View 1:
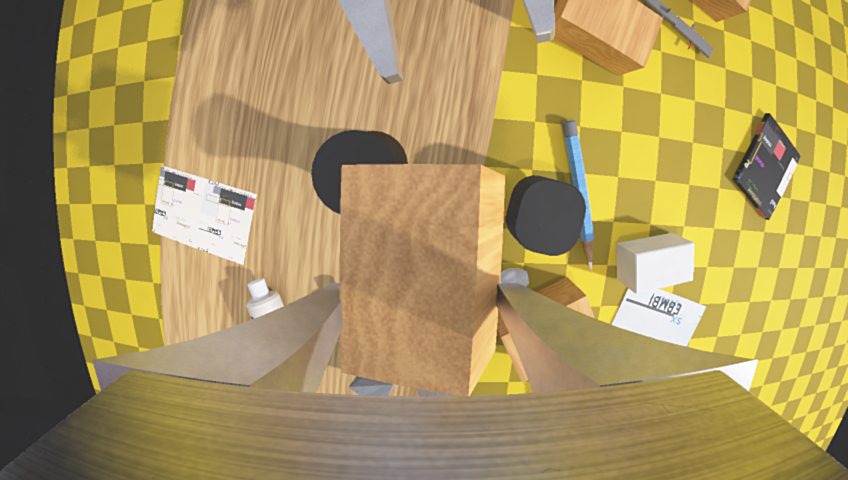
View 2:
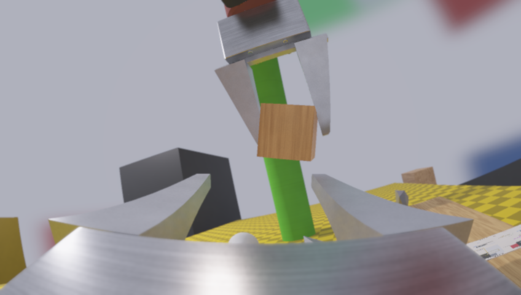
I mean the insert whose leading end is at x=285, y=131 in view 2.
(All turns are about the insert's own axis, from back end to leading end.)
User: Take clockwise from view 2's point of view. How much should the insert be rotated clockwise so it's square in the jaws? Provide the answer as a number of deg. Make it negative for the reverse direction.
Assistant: -20
